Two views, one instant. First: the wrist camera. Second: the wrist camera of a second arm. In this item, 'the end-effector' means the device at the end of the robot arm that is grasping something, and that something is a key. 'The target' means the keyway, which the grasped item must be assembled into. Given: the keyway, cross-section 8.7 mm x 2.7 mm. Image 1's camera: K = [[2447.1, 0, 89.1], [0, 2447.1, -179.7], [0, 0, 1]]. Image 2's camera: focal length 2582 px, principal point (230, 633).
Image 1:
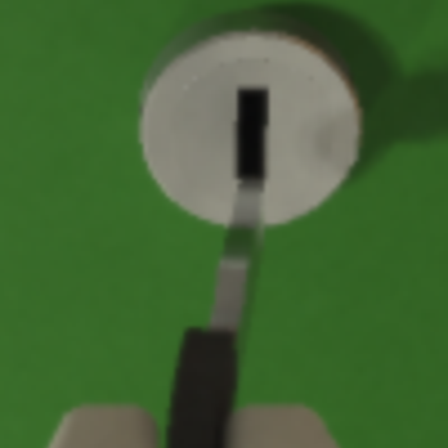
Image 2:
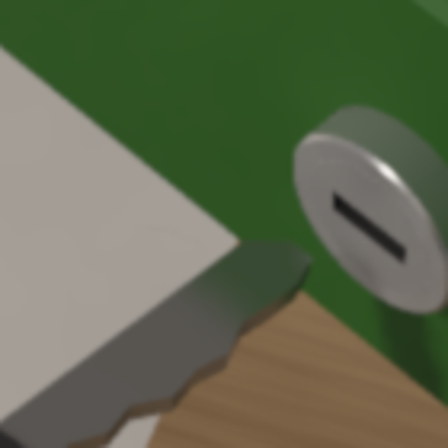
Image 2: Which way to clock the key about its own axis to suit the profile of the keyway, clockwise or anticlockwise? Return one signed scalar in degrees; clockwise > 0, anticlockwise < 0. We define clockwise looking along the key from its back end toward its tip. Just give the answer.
0
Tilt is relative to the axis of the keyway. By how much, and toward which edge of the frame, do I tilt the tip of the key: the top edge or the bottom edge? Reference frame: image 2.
3° toward the top edge
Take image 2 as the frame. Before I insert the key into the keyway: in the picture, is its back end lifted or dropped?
Lifted
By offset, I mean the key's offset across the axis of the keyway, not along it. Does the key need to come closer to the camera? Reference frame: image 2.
Yes.
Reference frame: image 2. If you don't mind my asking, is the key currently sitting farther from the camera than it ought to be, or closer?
farther
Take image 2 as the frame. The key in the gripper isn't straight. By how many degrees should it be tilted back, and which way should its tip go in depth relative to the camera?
8°, tip toward the camera
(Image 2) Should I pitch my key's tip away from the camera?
No.
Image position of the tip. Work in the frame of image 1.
(254, 191)
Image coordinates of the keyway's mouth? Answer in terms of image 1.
(251, 132)
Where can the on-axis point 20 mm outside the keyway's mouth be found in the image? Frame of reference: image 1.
(267, 249)
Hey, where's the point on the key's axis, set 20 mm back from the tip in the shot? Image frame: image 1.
(231, 312)
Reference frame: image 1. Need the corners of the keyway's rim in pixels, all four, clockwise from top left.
(237, 87), (268, 87), (266, 177), (234, 177)
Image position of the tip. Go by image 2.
(300, 257)
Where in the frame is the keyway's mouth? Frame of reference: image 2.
(369, 228)
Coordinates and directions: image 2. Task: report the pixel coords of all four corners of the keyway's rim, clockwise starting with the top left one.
(333, 190), (406, 247), (405, 265), (332, 208)
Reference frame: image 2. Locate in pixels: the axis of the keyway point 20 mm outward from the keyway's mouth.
(207, 367)
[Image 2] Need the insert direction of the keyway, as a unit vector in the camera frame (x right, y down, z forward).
[0.70, -0.64, 0.31]
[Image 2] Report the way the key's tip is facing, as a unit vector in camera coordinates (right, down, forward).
[0.68, -0.57, 0.45]
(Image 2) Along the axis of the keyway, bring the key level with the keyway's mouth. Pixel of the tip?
(351, 213)
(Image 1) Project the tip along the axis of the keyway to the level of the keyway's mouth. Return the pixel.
(249, 154)
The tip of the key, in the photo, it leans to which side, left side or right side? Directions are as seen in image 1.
right
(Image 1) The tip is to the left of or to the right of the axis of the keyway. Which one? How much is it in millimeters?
0 mm
